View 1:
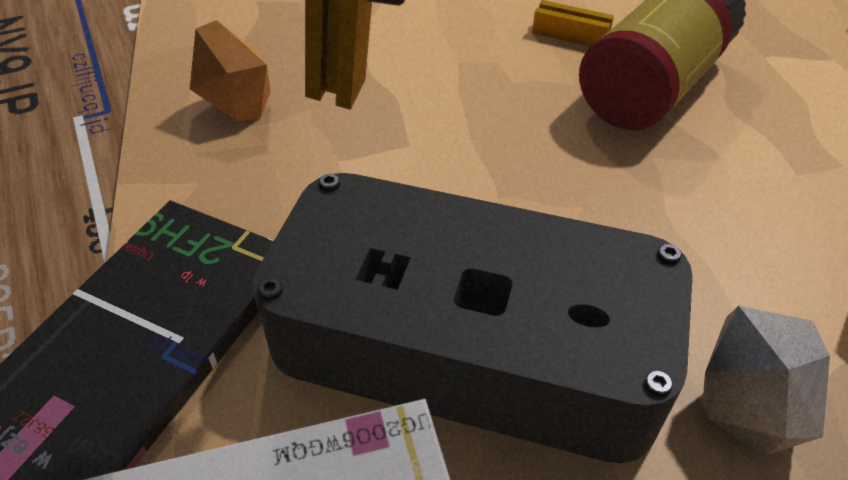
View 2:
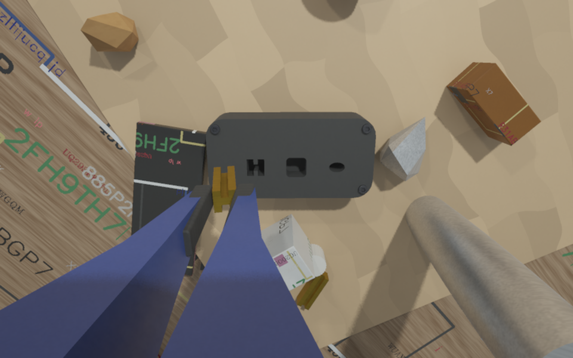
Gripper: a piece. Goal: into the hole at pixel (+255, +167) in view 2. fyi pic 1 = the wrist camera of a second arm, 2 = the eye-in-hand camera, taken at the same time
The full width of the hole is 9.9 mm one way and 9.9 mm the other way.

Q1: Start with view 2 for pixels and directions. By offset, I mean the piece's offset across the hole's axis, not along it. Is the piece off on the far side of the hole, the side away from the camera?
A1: No
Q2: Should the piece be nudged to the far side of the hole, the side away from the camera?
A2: Yes
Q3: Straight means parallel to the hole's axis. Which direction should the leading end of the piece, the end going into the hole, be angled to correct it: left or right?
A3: right
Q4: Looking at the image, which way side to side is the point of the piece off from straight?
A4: Left
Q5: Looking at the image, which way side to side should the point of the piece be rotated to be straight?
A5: Right
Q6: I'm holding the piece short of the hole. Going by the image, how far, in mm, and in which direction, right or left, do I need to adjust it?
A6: 13.2 mm, right
